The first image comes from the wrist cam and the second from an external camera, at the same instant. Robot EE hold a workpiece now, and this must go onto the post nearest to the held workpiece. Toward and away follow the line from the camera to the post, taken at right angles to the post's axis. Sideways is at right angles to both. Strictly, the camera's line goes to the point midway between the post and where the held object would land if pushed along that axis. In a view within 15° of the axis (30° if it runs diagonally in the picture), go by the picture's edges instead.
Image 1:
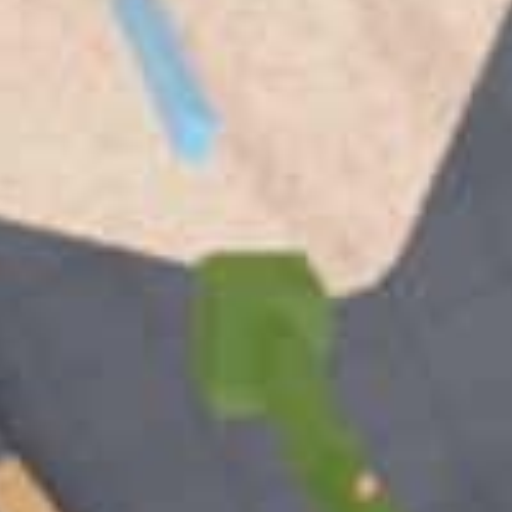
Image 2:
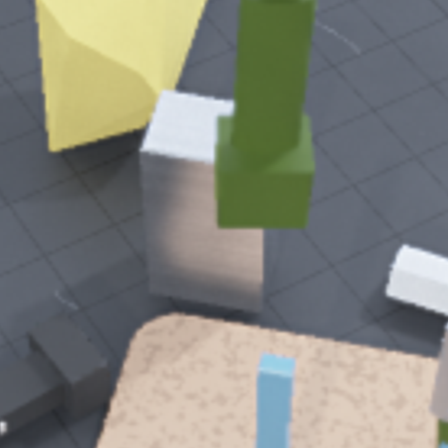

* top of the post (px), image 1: (198, 142)
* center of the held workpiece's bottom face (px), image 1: (247, 308)
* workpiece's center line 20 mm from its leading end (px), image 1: (290, 392)
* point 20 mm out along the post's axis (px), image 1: (228, 208)
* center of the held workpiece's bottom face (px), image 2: (259, 200)
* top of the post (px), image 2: (276, 363)
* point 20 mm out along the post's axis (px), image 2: (279, 287)
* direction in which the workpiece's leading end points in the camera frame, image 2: [-0.08, 0.53, 0.84]
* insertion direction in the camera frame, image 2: [-0.04, 0.54, 0.84]
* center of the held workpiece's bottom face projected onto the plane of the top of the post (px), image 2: (256, 358)
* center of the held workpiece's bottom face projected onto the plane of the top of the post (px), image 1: (187, 168)
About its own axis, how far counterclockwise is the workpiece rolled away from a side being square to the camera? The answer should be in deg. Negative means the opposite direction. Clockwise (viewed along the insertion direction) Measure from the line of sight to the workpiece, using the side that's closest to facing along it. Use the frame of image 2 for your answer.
+8
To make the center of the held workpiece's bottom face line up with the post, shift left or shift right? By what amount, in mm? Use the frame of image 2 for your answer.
3.3 mm right
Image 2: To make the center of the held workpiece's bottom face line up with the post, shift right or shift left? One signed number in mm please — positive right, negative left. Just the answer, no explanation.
+3.3
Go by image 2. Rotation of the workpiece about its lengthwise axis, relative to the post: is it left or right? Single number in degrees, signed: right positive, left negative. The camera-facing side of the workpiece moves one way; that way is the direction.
+16
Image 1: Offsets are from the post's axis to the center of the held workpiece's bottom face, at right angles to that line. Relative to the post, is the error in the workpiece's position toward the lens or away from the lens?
Away from the lens
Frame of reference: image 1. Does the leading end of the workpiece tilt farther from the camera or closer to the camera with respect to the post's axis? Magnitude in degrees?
2° farther
